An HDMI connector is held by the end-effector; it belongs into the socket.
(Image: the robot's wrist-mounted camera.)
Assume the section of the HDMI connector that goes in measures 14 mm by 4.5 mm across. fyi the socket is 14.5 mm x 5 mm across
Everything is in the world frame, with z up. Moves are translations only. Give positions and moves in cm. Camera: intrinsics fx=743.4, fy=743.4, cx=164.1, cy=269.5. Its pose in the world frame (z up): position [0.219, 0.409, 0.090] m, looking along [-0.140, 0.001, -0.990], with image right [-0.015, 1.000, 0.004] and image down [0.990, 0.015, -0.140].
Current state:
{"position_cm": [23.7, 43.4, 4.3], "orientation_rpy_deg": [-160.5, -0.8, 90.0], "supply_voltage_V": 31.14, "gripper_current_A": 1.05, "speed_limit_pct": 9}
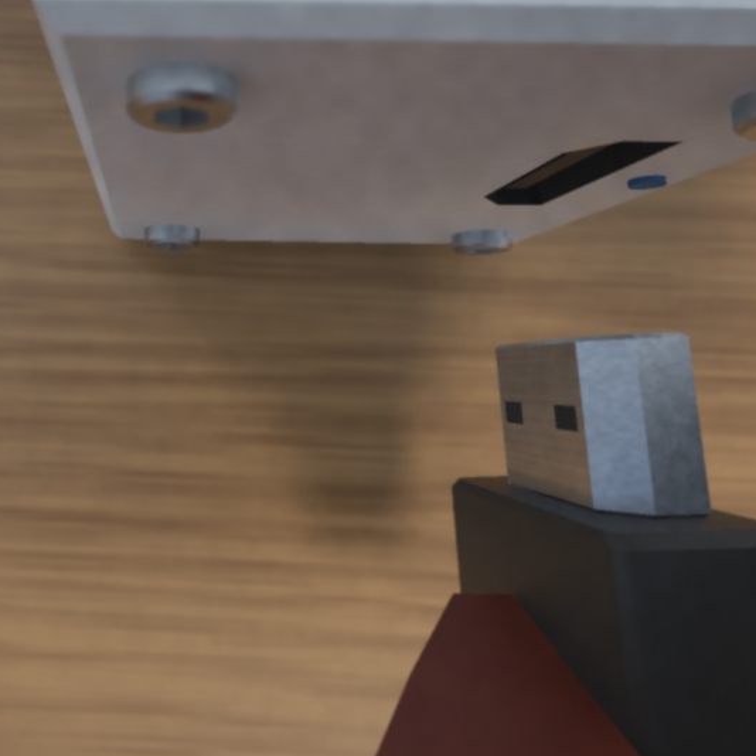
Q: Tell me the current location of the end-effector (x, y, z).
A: [23.7, 43.4, 4.3]

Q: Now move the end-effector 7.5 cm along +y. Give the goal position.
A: [23.7, 50.9, 4.3]

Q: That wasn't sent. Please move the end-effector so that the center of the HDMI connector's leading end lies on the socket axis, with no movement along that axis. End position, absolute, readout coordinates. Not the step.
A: [23.7, 43.4, 4.3]
